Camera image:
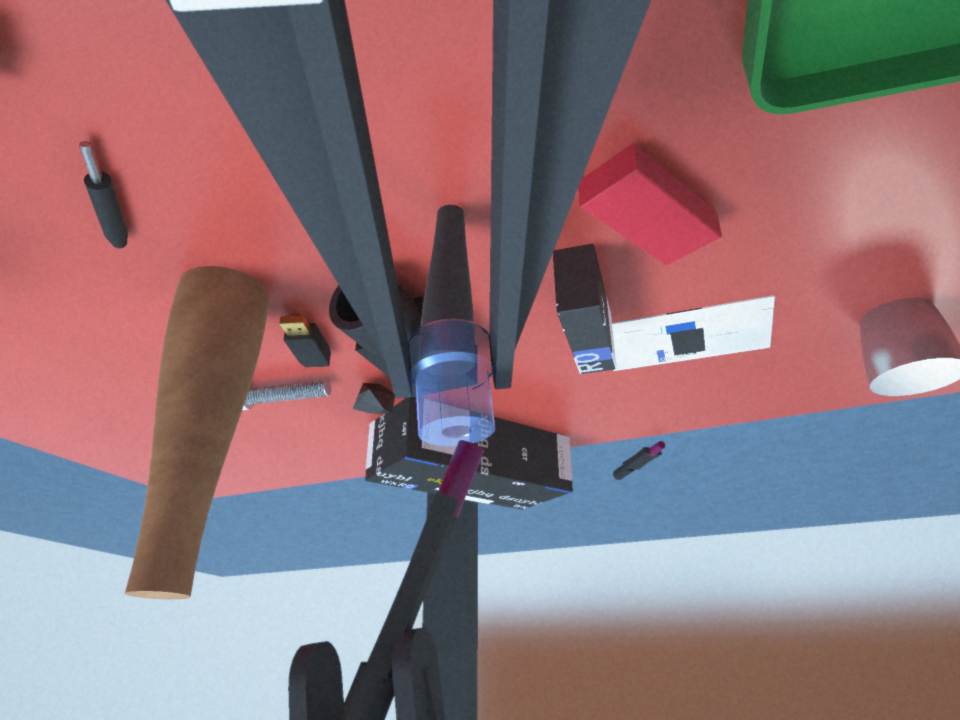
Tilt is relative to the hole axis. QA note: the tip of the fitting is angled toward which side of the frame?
Right
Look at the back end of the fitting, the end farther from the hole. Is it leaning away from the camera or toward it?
Away
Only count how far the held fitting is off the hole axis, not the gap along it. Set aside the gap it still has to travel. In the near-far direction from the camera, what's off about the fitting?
It's too near the camera.
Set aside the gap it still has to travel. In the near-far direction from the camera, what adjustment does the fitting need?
Move it farther from the camera.
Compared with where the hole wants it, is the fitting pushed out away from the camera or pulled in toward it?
Pulled in
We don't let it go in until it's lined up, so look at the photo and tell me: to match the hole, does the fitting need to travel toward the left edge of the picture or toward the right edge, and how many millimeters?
Toward the left edge, 3.2 mm
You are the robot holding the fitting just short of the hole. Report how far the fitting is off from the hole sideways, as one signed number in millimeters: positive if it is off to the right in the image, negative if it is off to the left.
+3.2 mm
